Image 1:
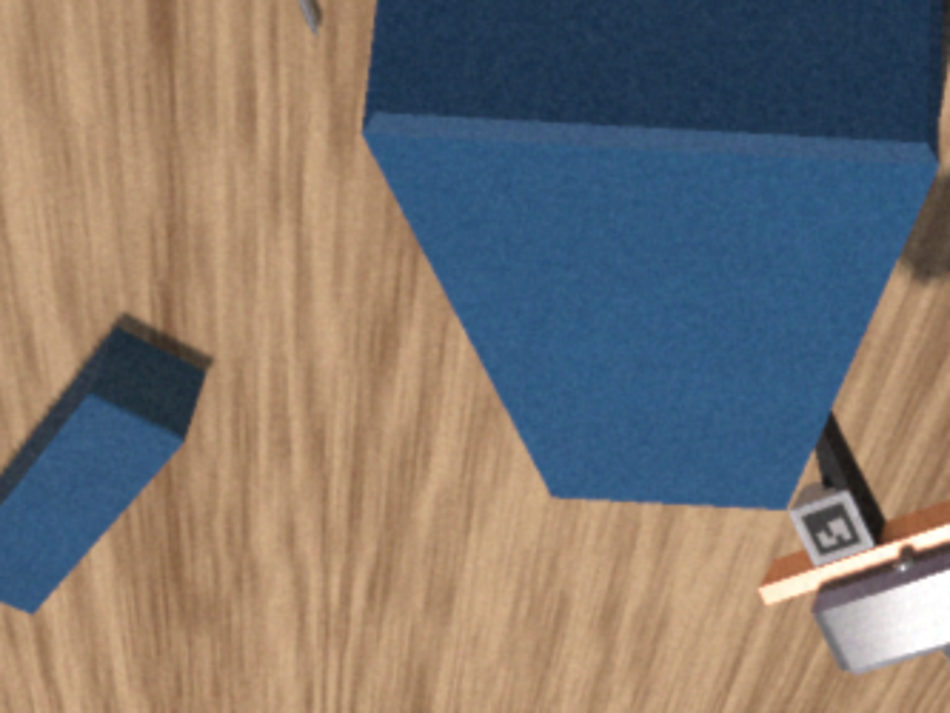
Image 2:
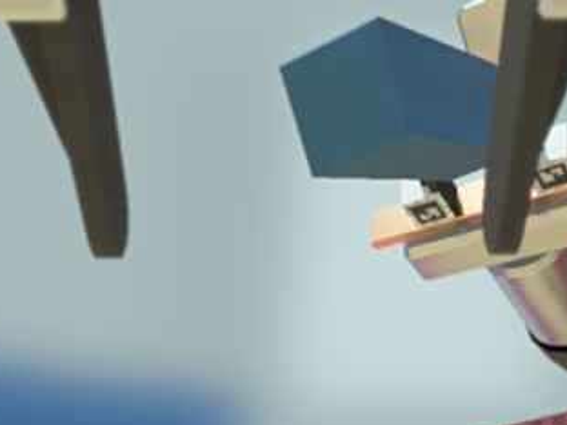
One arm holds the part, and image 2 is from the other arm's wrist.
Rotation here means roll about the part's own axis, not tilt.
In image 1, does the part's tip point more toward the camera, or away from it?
Away
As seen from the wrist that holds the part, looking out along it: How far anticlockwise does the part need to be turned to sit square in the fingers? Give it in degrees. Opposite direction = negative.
4
